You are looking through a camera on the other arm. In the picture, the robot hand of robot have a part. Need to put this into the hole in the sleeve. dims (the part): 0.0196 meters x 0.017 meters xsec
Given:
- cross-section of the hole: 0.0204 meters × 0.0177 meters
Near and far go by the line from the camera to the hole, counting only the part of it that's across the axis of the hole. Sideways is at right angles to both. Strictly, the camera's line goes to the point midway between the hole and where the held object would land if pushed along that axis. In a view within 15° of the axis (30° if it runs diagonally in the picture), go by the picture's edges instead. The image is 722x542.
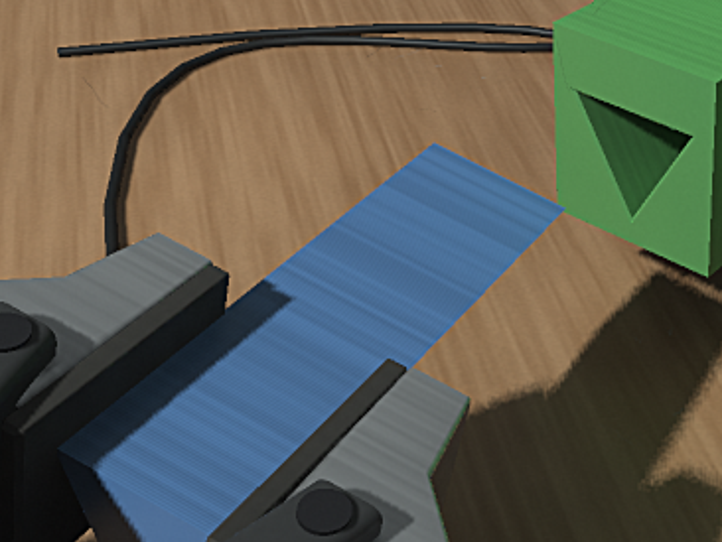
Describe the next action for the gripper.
Tilt the part's tail end 8° up in the image and 11° farther from the camera, pivoting on its leading end. Twist it 14° counterclockwise, as seen from its tail end. Move the part 3.6 mm down in the image and 3.5 mm closer to the camera. Then guide it straight in.
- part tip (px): [491, 209]
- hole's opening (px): [630, 150]
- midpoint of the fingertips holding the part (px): [297, 388]
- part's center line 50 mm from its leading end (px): [231, 452]
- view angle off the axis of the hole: 48°
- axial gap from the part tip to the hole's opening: 22.9 mm
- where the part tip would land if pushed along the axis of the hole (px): [603, 138]
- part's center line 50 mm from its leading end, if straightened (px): [148, 424]
